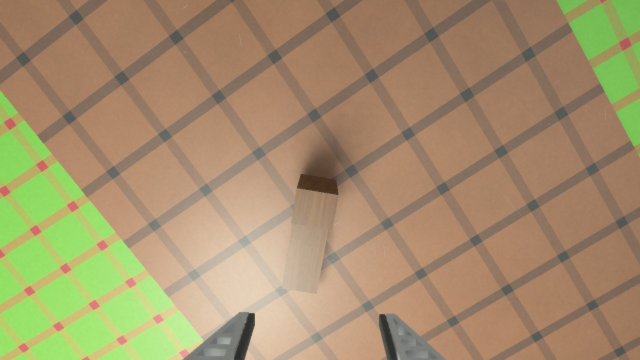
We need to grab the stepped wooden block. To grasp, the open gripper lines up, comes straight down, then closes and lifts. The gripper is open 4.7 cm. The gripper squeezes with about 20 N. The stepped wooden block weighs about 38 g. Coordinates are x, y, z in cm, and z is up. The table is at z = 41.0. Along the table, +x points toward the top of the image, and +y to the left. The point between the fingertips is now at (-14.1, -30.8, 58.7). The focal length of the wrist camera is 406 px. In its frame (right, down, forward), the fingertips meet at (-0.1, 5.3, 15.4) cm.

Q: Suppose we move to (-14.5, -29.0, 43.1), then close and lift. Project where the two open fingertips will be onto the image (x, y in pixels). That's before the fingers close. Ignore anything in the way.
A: (265, 213) and (327, 214)

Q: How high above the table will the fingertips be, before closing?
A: 2.1 cm

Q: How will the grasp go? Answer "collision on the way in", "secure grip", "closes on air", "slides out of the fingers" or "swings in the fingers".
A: collision on the way in

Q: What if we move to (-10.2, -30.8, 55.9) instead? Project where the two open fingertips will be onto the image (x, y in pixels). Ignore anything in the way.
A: (263, 200) and (372, 201)
